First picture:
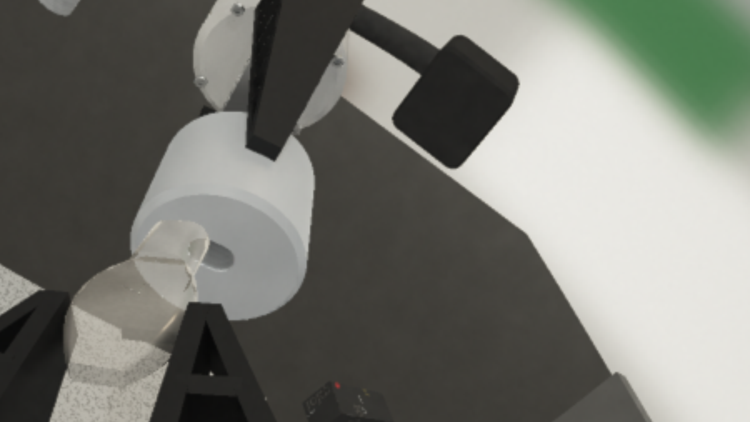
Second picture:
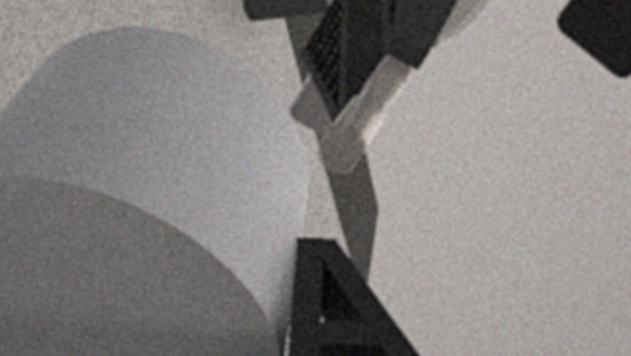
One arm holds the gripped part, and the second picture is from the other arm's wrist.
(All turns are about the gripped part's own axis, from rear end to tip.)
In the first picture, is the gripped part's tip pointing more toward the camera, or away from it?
away

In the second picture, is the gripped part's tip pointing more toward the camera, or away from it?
toward
